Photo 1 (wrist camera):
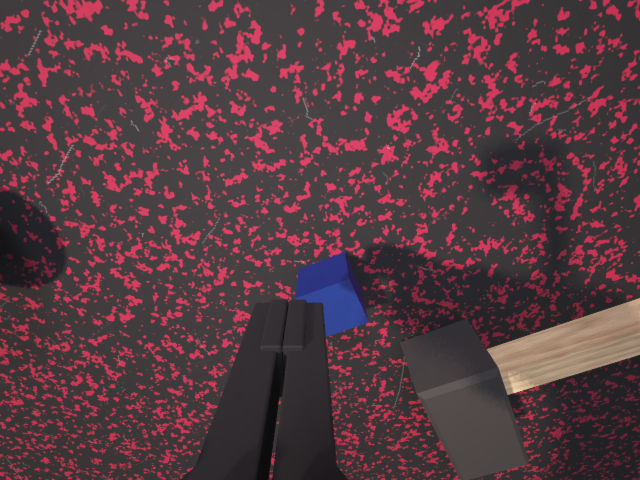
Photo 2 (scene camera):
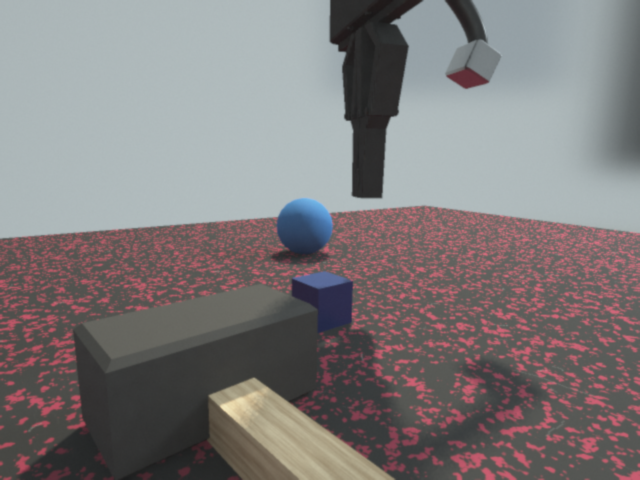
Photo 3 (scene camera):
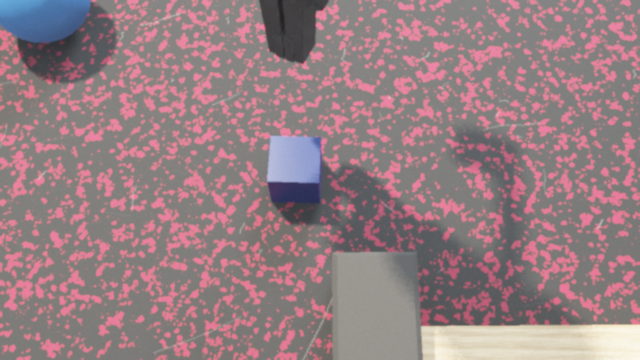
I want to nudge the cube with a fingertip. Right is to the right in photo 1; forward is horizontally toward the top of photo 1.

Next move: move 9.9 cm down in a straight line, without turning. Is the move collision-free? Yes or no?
No
